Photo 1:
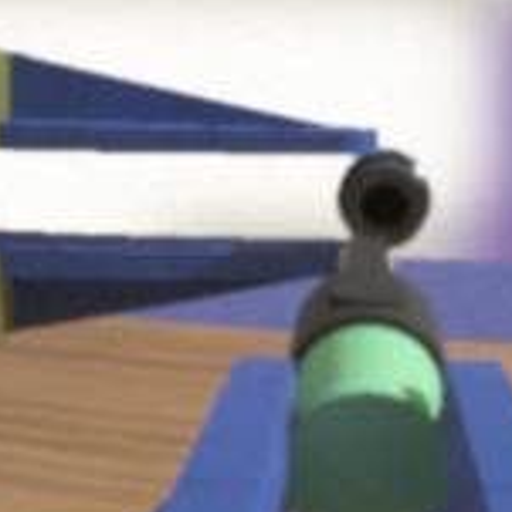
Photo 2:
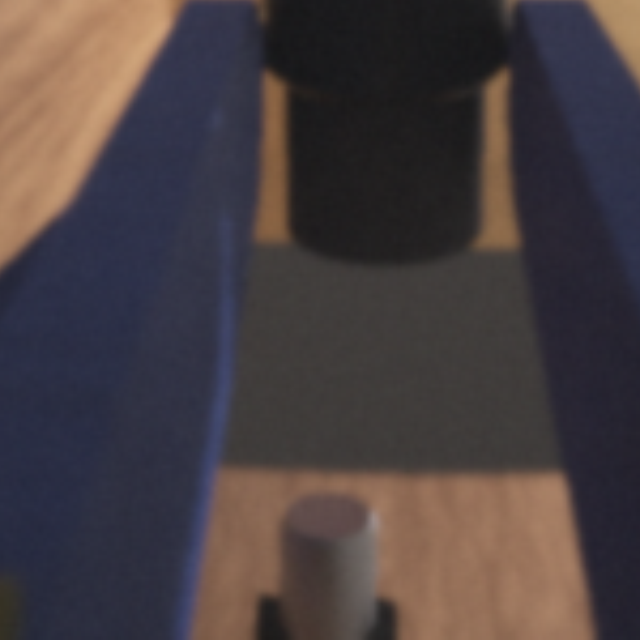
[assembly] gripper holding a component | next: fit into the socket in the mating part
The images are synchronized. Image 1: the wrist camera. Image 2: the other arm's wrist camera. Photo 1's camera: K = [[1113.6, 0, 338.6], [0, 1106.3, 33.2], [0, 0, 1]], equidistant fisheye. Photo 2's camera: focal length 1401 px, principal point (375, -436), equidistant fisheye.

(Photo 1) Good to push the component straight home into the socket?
Not yet. Move the component 2.6 mm right and 4.1 mm up in the image. Then slide it straight in.
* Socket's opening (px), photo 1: (384, 209)
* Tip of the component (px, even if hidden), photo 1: (365, 260)
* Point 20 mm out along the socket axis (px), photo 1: (383, 228)
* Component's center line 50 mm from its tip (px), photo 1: (366, 366)
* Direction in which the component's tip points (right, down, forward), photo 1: [0.02, -0.02, 1.00]
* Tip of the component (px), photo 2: (329, 514)
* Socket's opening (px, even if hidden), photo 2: (385, 225)
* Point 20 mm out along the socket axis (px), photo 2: (384, 452)
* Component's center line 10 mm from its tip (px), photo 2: (327, 608)
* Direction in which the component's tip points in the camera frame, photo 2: [0.03, -1.00, 0.04]
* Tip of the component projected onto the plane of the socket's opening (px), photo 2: (325, 240)
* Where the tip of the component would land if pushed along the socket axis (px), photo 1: (368, 233)

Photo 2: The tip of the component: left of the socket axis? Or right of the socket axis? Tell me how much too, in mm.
Left, 4.2 mm

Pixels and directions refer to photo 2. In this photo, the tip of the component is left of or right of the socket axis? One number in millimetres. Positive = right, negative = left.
-4.2

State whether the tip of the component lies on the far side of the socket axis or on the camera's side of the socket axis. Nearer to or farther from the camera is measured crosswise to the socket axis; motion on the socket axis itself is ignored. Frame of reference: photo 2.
Camera's side
